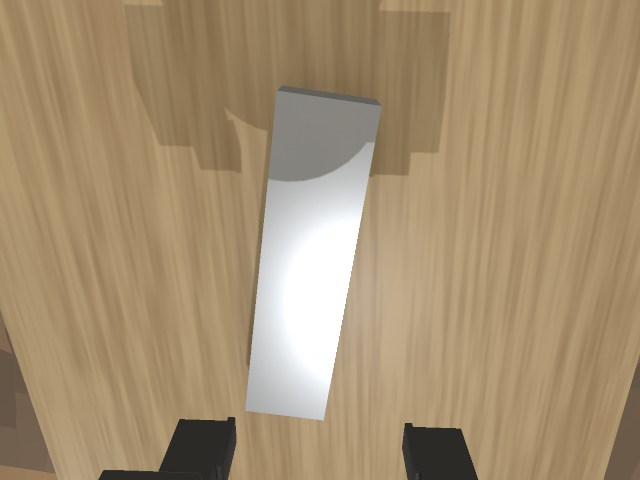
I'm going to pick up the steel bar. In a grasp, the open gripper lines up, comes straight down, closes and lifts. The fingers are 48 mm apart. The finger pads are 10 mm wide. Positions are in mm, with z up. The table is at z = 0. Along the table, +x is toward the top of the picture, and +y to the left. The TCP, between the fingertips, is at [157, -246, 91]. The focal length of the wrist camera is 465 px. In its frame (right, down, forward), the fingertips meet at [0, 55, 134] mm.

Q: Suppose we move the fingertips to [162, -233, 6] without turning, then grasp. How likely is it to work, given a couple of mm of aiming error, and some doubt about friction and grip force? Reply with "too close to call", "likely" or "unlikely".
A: too close to call
